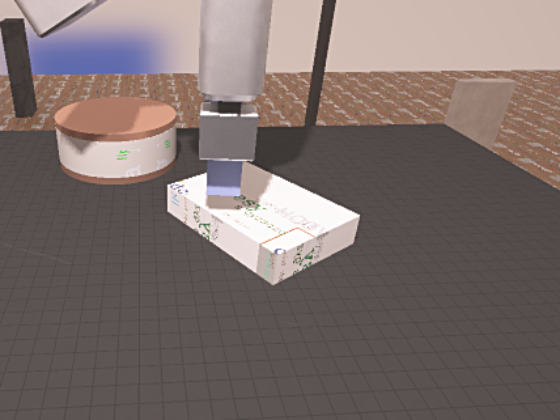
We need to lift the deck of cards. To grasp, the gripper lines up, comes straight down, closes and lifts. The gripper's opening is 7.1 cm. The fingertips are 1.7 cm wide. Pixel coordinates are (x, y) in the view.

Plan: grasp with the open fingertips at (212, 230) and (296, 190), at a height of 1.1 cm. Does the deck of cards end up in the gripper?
Yes
